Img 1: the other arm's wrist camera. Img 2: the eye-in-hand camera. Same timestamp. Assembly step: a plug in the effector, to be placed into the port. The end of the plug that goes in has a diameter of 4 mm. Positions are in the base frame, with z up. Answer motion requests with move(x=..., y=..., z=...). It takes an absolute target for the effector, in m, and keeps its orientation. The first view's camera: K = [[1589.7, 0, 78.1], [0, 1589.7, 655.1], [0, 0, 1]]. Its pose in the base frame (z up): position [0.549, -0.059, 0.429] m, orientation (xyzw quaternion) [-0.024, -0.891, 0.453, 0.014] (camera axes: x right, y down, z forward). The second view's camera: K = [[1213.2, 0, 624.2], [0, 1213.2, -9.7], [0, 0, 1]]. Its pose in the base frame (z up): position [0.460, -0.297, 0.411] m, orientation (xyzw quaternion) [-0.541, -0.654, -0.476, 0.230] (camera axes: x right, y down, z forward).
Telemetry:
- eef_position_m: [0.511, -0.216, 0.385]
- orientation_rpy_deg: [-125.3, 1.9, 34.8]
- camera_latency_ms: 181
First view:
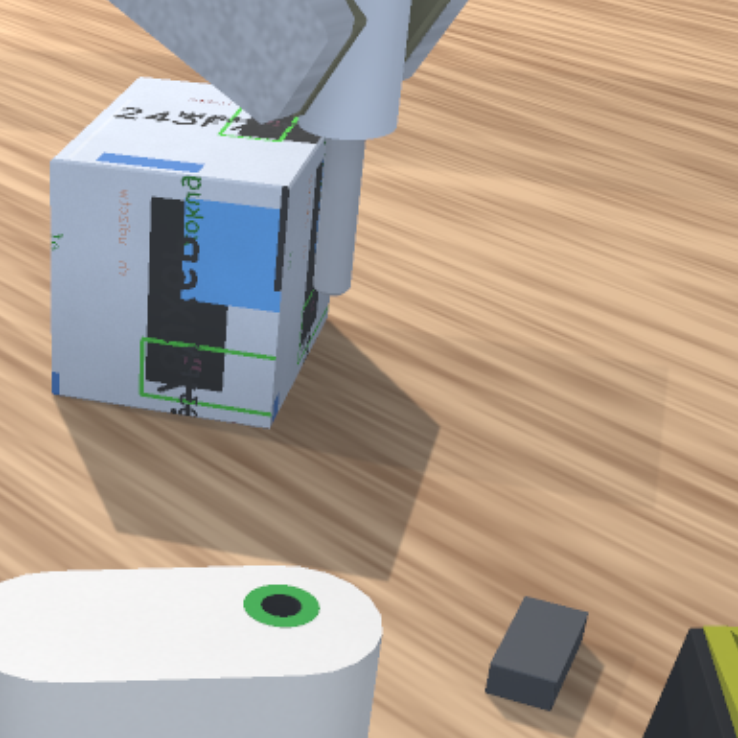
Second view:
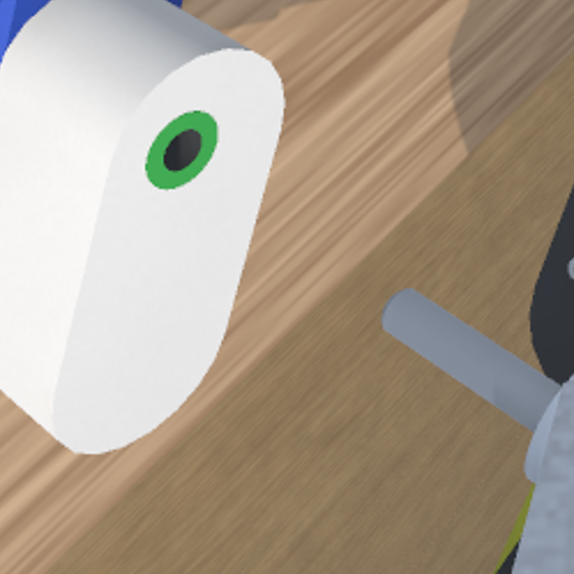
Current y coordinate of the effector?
-0.216

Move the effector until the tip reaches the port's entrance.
move(x=0.515, y=-0.208, z=0.350)

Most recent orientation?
[-125.3, 1.9, 34.8]

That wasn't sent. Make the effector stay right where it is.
move(x=0.511, y=-0.216, z=0.385)
